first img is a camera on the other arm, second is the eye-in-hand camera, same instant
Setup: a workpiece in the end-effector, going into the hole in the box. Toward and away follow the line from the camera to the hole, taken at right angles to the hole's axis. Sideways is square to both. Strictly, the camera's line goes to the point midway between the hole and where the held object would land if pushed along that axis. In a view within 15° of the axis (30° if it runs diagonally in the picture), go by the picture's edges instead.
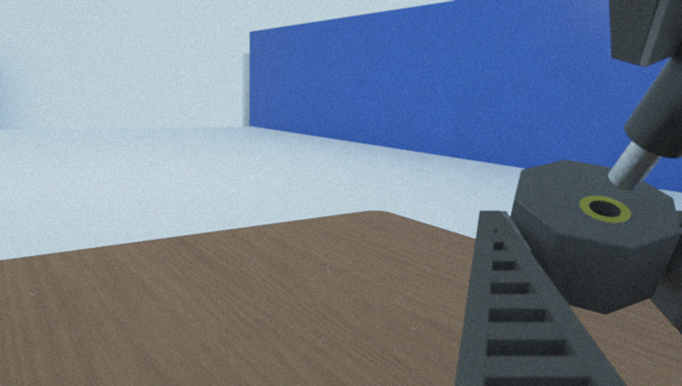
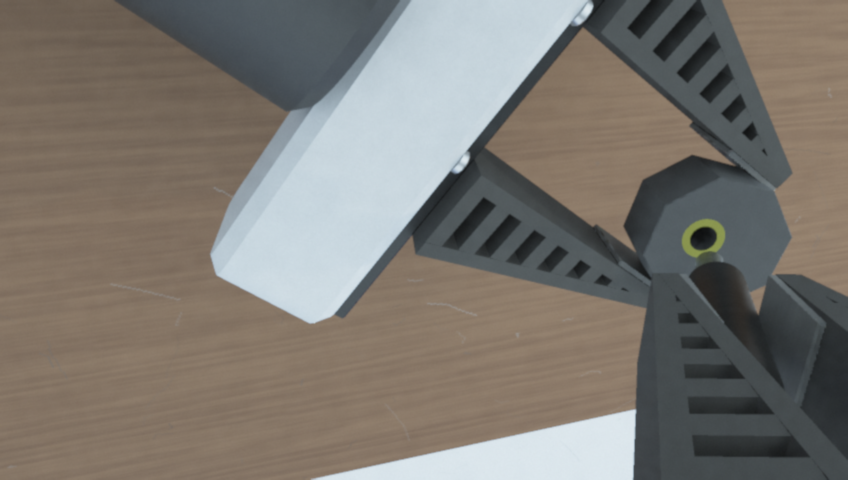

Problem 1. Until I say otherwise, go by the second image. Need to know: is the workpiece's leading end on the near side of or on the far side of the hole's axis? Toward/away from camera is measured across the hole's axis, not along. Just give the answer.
far side

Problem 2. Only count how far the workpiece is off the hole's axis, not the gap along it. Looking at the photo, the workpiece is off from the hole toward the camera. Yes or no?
No

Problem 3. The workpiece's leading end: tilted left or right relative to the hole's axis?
right

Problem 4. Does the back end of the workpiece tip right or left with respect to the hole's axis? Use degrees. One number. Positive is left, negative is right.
11

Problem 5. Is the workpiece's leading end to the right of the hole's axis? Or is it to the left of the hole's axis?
left

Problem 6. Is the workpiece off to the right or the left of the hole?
It's off to the left.

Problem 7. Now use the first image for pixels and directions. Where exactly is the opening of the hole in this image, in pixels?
(604,208)

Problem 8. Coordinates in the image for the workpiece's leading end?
(620,183)

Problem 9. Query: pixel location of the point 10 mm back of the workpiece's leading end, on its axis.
(651,142)

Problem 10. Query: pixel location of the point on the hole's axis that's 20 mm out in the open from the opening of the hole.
(637,111)

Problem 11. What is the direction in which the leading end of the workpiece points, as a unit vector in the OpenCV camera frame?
[-0.16, 0.70, 0.69]

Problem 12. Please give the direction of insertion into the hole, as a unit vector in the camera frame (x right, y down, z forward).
[0.00, 0.84, 0.54]

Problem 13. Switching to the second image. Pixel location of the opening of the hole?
(703,238)

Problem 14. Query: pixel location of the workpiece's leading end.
(708,261)

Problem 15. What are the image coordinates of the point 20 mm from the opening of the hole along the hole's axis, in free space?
(745,283)

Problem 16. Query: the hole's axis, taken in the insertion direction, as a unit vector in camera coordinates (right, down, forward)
[0.01, -0.42, 0.91]

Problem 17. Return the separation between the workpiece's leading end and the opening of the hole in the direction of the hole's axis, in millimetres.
4.5

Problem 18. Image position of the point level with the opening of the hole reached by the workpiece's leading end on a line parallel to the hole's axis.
(700,251)

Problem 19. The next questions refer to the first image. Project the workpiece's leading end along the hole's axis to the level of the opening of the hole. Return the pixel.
(613,203)

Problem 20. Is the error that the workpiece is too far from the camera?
Yes

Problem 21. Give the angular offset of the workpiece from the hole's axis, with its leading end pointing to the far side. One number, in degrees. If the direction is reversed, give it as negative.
5

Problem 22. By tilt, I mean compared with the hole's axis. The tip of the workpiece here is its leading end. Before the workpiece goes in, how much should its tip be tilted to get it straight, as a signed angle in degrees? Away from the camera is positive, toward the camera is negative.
-5°
